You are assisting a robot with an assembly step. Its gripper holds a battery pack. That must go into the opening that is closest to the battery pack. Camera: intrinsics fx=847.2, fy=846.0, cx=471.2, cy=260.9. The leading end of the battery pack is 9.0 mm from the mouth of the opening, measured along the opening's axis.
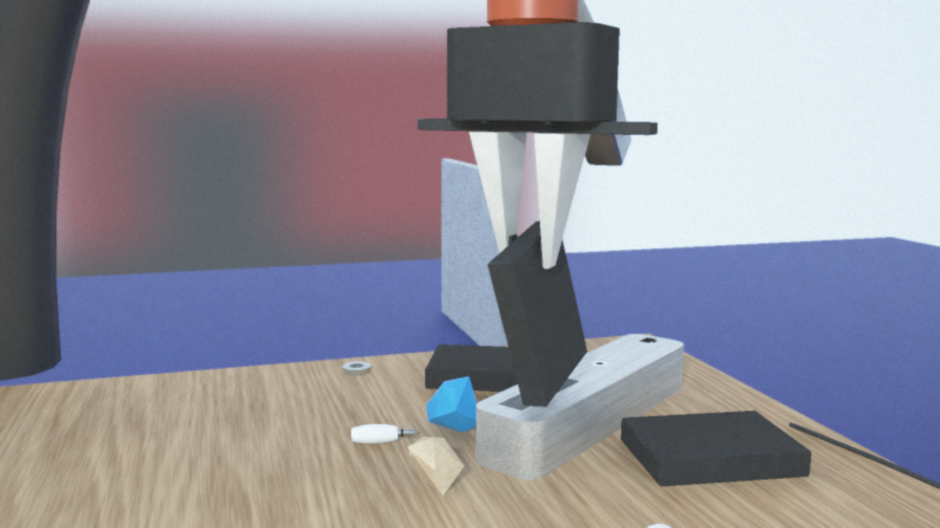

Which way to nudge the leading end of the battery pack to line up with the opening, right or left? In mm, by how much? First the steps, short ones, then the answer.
Bottom at (557, 379), opening at (540, 392)
Gap along the axis ≈ 9.0 mm
Pushed straight in, it lands at (556, 394)
Its miss has a component of 16.1 px right
Scale that way ≈ 1.84 px/mm
Offset = 16.1 / 1.84 = 8.8 mm
Answer: 8.8 mm left
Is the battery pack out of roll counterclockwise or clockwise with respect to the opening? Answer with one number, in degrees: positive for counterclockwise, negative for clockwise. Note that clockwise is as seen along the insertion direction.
8
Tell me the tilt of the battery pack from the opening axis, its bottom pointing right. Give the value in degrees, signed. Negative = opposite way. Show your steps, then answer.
Bottom at (557, 379)
50 mm back along its center line: (537, 295)
If it were straight, that would be at (559, 288)
The difference has a component of 21.9 px left
At about 1.91 px/mm, that's 21.9 / 1.91 = 11.5 mm
Its rear end leans asin(11.5 / 50) = 13° that way, so its bottom points right
Answer: 13
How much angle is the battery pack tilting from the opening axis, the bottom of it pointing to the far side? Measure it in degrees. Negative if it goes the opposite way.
9
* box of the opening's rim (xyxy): [497, 375, 580, 410]
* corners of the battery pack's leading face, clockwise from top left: (566, 354), (585, 354), (546, 406), (526, 405)
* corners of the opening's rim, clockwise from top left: (497, 404), (557, 375), (580, 381), (521, 410)
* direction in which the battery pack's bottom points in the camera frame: [0.24, 0.92, 0.31]
